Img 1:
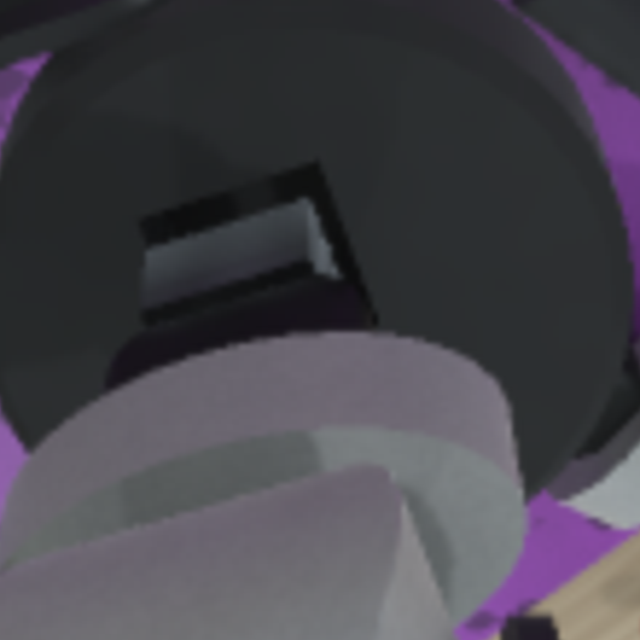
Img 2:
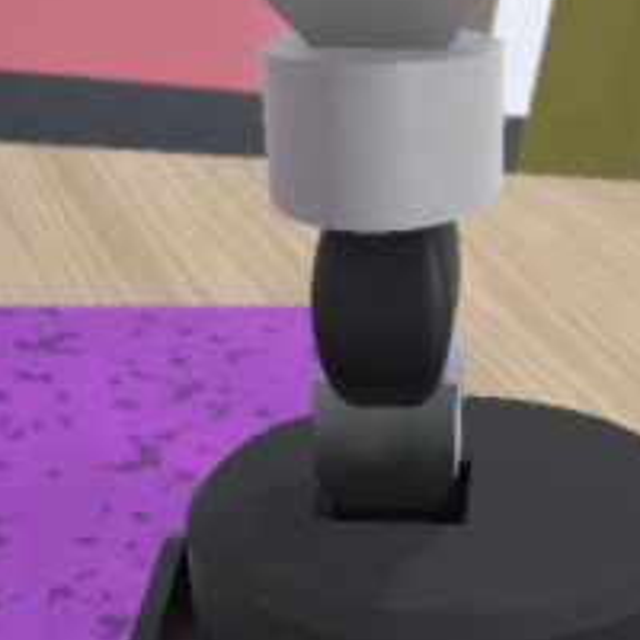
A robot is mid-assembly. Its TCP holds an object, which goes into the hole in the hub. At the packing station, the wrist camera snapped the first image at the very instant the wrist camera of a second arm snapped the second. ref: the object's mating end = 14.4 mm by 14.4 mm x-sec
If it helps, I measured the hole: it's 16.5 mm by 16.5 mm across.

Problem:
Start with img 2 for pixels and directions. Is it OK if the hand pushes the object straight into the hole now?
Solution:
Yes. It's lined up and straight, so guide it straight in.
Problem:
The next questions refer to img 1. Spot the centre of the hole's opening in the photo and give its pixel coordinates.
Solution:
x=260, y=272
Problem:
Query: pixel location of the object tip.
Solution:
x=257, y=273
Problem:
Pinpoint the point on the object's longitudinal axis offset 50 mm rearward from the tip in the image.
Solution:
x=248, y=620
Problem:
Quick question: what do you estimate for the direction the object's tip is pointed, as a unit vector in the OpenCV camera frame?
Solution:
[0.00, -0.56, 0.83]
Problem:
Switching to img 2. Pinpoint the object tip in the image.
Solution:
x=393, y=487
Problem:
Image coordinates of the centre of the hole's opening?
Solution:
x=394, y=488
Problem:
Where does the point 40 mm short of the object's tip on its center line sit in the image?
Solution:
x=386, y=104
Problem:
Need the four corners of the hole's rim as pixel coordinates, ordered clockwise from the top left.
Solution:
x=331, y=455, x=472, y=459, x=465, y=525, x=307, y=519
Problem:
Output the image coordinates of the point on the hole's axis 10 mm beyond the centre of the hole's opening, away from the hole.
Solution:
x=392, y=403
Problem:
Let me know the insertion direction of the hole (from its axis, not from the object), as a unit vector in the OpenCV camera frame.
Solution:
[-0.01, 0.89, 0.45]
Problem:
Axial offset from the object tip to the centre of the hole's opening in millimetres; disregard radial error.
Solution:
0.2 mm
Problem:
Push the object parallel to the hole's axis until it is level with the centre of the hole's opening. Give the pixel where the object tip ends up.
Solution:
x=393, y=489
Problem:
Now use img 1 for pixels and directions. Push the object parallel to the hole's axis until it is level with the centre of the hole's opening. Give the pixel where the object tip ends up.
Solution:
x=257, y=272
